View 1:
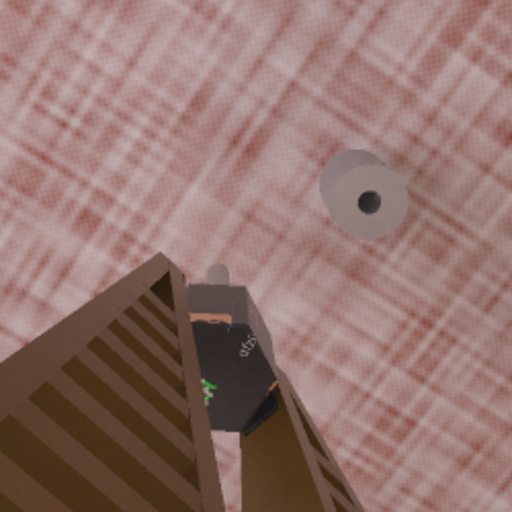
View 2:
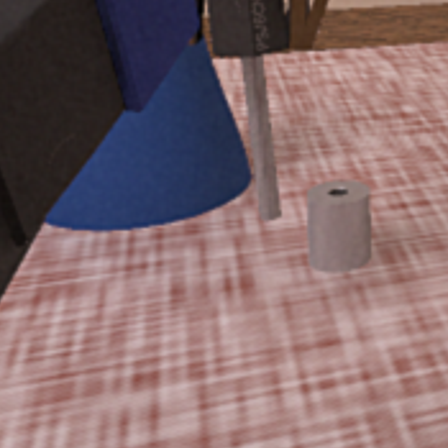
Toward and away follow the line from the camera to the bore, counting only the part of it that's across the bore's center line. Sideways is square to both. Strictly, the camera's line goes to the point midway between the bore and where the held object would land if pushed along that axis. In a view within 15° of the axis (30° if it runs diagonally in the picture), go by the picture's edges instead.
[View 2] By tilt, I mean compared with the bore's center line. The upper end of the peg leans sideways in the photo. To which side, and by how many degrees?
Left, 4°
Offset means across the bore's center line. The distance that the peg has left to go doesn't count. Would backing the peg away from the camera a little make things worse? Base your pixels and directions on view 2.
No
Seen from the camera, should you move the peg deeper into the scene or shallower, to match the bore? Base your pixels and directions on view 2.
Deeper
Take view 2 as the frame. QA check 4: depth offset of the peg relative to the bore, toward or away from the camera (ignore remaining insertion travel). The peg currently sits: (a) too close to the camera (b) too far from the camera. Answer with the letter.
a
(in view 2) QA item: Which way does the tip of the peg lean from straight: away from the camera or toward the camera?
The tip leans 2° toward the camera.
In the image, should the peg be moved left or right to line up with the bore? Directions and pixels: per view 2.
Right
